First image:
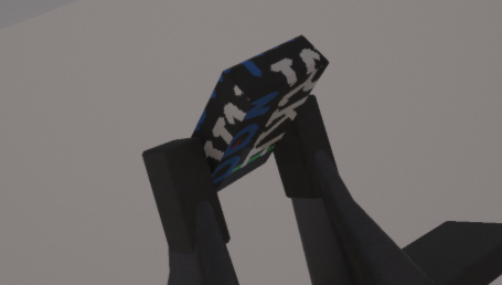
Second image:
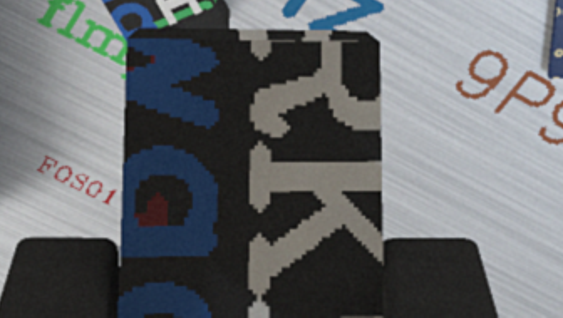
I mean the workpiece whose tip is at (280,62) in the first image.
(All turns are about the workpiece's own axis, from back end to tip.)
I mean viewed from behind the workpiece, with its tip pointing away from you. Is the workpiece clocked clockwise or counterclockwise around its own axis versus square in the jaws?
clockwise

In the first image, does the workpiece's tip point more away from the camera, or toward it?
toward

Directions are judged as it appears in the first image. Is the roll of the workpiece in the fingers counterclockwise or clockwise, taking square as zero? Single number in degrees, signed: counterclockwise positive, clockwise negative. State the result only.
+7
